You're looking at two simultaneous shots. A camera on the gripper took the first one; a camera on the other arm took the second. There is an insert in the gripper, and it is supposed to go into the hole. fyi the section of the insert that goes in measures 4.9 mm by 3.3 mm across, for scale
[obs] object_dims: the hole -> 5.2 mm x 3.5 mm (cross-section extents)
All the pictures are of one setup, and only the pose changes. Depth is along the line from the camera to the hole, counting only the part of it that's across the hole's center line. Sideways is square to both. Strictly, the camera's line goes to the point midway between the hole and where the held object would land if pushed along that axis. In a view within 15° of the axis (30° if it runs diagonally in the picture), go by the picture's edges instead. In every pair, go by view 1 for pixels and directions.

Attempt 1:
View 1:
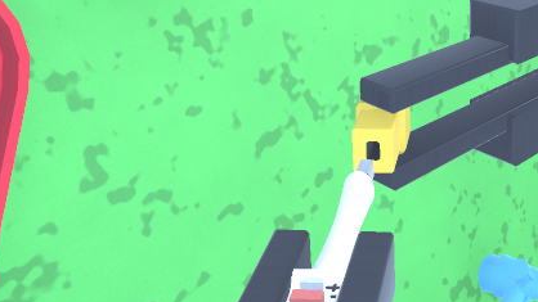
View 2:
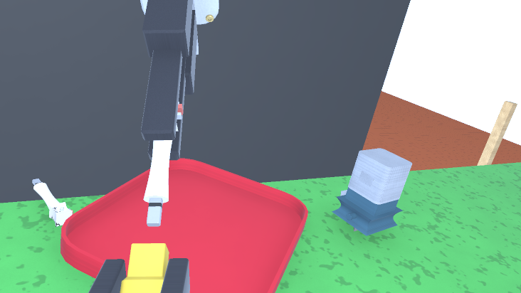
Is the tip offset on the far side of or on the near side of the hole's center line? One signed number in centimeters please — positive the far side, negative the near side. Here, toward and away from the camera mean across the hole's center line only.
0.00

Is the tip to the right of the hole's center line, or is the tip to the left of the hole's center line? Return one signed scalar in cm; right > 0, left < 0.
0.00

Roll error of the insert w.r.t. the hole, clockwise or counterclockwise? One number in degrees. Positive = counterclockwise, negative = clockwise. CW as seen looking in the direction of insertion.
0
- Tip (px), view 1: (366, 168)
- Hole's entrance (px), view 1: (373, 150)

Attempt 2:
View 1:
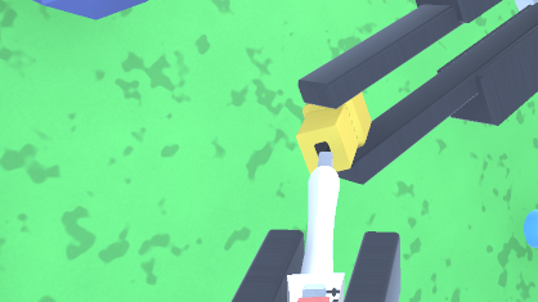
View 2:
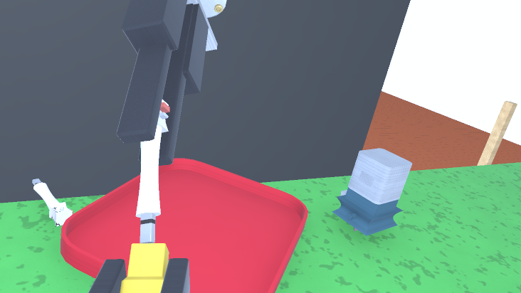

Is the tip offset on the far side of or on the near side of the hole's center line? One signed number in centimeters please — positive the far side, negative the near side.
0.08

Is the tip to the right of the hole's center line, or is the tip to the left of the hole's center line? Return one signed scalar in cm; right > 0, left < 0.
0.12

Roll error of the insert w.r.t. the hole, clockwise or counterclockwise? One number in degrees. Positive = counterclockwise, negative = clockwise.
-20
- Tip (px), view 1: (325, 160)
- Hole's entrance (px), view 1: (323, 151)

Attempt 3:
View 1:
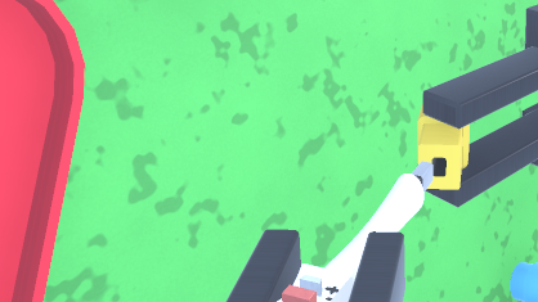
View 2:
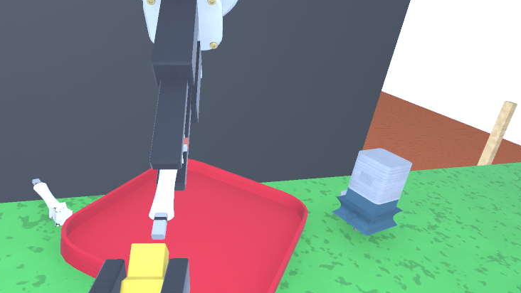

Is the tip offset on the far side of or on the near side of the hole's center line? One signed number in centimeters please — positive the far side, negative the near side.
-0.14

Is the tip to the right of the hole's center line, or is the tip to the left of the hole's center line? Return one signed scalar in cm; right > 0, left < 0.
-0.27

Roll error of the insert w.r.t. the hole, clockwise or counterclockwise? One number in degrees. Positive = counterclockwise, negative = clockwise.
1
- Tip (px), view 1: (427, 171)
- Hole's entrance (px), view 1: (439, 167)

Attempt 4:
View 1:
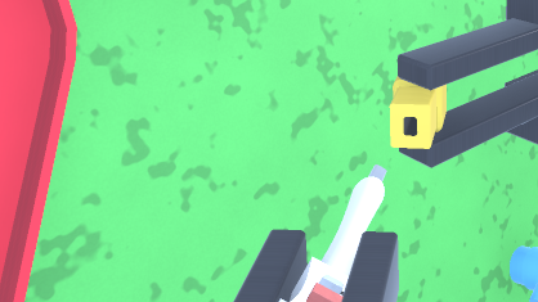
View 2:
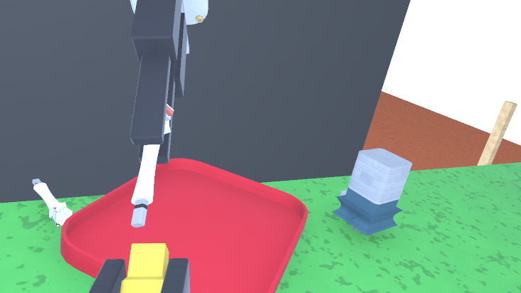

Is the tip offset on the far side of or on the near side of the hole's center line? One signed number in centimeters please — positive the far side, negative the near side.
0.92

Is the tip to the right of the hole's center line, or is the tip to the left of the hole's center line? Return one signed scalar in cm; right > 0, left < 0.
-0.33

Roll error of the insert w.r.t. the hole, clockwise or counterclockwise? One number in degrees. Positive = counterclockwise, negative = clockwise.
-29
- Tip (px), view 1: (377, 174)
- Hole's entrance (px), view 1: (410, 126)

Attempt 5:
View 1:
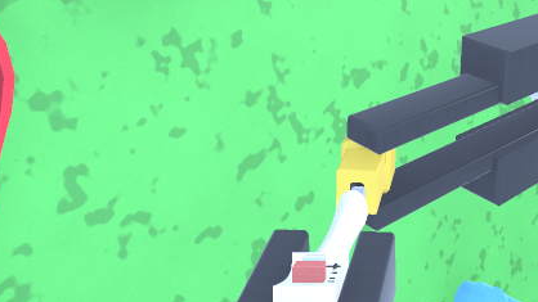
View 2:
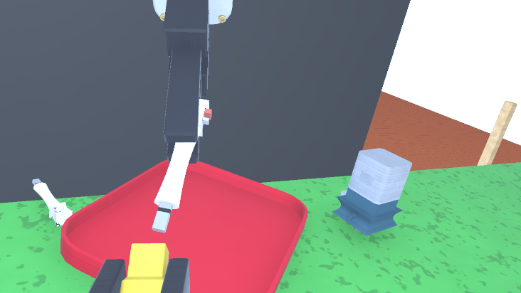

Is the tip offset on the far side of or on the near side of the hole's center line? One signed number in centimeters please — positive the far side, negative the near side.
-0.28

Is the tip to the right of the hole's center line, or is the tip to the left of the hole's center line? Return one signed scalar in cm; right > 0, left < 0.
0.08

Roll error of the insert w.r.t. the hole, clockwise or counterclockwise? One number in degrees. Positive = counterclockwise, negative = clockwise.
3
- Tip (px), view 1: (358, 196)
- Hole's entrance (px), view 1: (356, 191)

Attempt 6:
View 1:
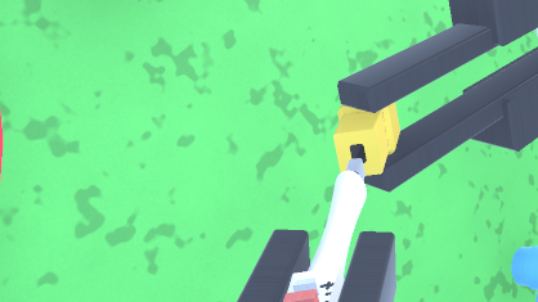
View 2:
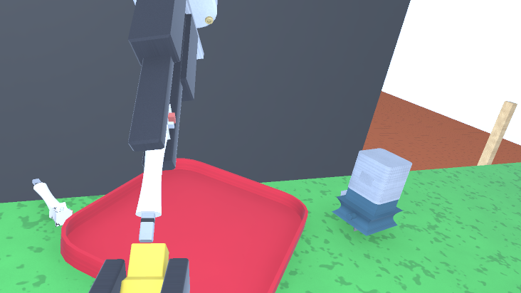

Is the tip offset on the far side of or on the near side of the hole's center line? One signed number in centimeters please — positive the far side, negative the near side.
0.19

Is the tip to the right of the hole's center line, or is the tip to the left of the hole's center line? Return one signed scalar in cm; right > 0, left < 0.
0.09

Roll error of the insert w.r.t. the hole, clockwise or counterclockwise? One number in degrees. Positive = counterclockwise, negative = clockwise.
2
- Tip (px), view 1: (357, 167)
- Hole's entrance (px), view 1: (358, 153)
